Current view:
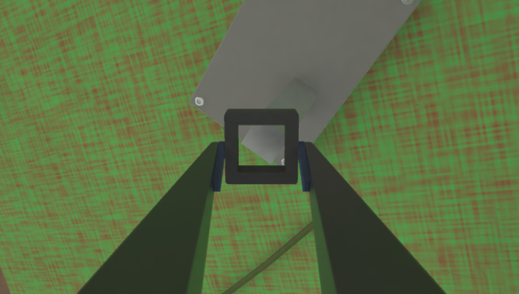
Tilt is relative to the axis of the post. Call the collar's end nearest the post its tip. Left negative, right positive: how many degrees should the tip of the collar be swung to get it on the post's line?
17°

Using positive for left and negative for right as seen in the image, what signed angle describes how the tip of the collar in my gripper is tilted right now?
17°

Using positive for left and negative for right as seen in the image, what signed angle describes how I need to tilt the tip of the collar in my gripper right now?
-17°

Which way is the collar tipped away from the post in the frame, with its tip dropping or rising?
dropping

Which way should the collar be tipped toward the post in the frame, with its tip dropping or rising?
rising

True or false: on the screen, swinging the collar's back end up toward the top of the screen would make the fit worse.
True

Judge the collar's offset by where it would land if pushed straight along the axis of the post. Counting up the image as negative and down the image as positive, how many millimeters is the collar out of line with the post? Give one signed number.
-3 mm

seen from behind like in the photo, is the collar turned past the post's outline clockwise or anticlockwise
anticlockwise

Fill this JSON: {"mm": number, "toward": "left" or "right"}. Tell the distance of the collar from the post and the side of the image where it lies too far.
{"mm": 2, "toward": "right"}
